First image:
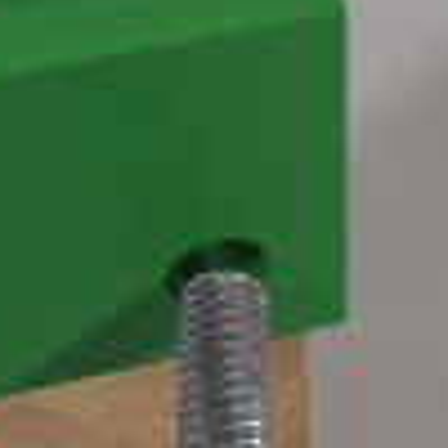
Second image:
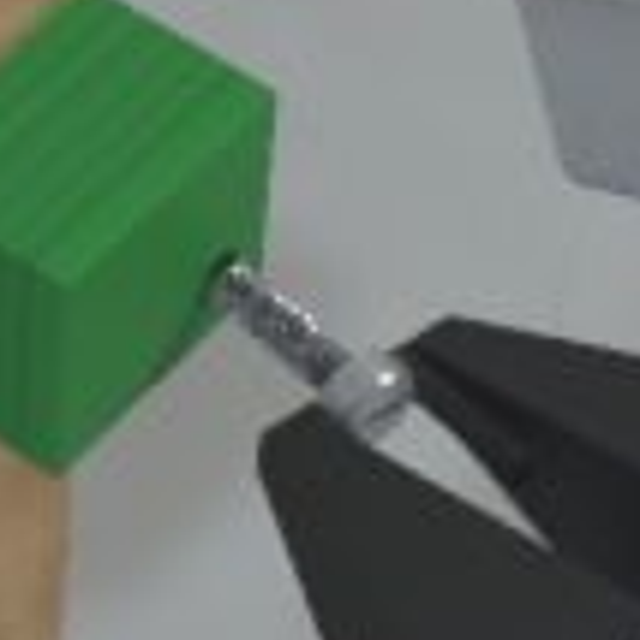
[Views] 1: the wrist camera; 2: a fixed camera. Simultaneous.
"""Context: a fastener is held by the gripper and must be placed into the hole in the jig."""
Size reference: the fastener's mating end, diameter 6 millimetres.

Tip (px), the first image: (224, 294)
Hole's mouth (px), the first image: (218, 273)
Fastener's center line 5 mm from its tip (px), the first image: (224, 372)
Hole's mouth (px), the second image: (218, 277)
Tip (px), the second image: (229, 282)
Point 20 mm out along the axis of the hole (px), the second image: (359, 363)
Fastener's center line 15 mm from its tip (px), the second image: (319, 359)
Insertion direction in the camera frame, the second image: [-0.77, -0.44, 0.46]
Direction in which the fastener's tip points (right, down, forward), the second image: [-0.64, -0.53, 0.55]
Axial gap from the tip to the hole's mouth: 2 mm
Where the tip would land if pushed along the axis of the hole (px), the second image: (218, 276)
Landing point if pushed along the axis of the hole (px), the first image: (219, 271)
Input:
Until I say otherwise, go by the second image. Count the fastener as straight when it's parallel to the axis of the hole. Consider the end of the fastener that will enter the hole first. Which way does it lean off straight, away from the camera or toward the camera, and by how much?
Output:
Away from the camera, 6°
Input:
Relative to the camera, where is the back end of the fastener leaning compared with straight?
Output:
Toward the camera
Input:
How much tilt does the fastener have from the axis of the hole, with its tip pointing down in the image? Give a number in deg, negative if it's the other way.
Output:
-8
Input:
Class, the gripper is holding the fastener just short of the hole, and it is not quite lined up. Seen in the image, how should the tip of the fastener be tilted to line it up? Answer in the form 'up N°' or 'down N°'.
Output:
down 8°
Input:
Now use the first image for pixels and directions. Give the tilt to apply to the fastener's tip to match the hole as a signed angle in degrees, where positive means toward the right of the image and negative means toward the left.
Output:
-11°
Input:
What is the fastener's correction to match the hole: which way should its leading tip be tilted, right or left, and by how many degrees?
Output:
Left, 11 degrees
